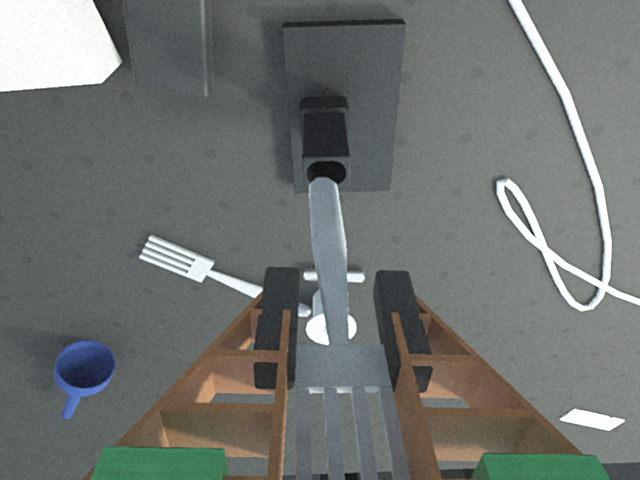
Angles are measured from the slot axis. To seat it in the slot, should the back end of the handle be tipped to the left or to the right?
left

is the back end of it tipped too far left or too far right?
right

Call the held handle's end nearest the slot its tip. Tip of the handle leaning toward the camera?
No

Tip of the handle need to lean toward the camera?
Yes

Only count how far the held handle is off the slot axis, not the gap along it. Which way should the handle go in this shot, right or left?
It should go right.

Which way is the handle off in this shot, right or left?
It's off to the left.

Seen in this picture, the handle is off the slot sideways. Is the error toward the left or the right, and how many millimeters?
Toward the left, 1.5 mm

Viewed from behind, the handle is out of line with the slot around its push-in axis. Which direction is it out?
Clockwise

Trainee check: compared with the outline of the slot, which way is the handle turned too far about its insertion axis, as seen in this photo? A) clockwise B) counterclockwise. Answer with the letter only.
A

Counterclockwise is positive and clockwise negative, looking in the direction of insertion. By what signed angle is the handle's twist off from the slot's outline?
-4°

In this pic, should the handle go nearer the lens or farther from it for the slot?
Farther
